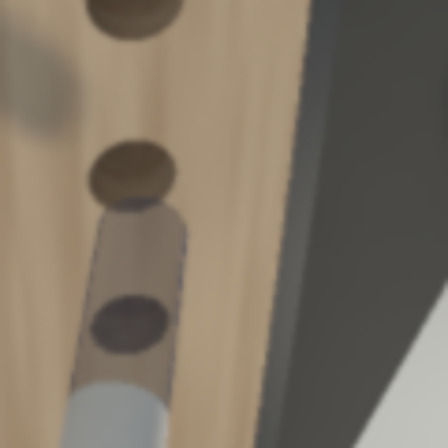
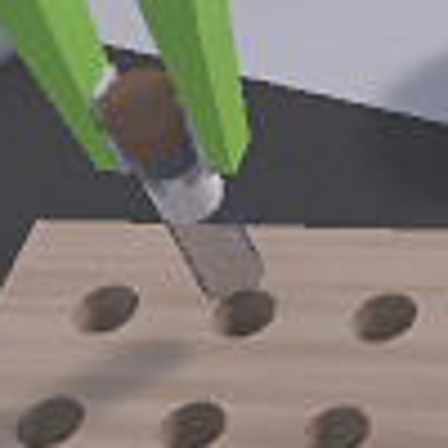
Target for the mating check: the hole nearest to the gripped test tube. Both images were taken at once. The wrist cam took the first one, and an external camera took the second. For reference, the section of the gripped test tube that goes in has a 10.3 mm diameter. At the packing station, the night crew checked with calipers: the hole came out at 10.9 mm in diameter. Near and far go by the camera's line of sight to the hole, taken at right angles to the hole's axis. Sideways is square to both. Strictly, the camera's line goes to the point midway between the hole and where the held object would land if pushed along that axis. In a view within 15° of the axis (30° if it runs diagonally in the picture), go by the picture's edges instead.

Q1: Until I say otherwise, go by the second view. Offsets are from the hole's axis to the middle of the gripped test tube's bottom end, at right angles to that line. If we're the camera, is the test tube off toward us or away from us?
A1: toward us
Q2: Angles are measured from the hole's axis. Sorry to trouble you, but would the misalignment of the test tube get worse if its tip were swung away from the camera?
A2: Yes
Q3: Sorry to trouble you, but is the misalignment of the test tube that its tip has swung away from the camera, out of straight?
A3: Yes
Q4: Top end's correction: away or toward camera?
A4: away
